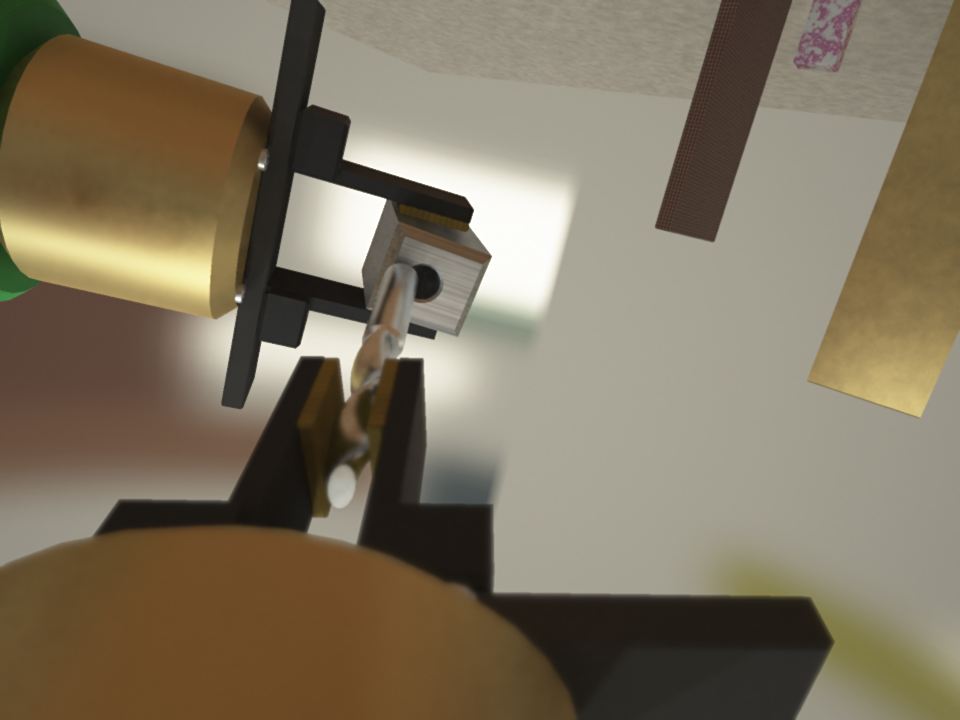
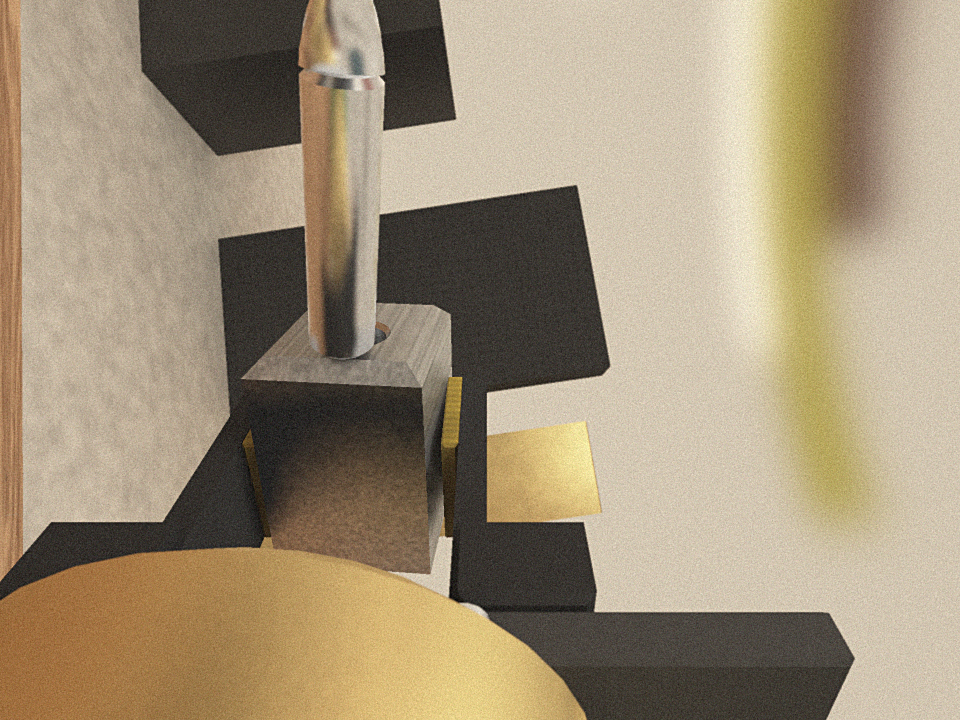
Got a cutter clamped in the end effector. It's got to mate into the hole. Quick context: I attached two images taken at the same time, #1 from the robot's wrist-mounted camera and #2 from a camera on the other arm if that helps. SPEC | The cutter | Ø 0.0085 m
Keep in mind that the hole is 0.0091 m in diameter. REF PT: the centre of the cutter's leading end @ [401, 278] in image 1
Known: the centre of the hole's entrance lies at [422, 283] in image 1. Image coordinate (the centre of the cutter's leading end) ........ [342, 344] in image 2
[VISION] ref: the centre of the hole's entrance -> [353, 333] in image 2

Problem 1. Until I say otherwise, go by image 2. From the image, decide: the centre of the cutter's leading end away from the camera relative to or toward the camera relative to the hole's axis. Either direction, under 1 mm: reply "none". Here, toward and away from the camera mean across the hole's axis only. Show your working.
Image 2: leading end at [342, 344], hole at [353, 333]
Image 1: leading end at [401, 278], hole at [422, 283]
Let g be the gap along the axis, d the offset away from image 2's camera, and s the offset to the right in image 2
s ≈ -1.7 mm
In image 2 it looks -1.3 mm out along the axis: 0.92 g + 0.39 d = -1.3
In image 1 it looks -4.5 mm across the axis (right is positive): 0.93 d - 0.38 s = -4.5
Solving: g = 0.9 mm, d = -5.5 mm
Answer: Toward
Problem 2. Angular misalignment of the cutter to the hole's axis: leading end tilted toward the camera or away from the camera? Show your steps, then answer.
If it were straight, the cutter would be seen about 66° from end-on
It's seen about 55° from end-on
Its tail end leans 66 - 55 = 11° toward the camera, so its leading end points away from the camera
Answer: Away
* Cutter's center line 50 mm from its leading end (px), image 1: [369, 388]
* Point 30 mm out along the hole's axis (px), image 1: [441, 330]
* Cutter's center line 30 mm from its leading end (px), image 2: [342, 111]
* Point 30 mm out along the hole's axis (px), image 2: [331, 106]
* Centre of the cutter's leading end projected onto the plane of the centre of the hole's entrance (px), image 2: [342, 350]
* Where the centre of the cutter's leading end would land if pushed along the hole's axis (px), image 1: [401, 276]
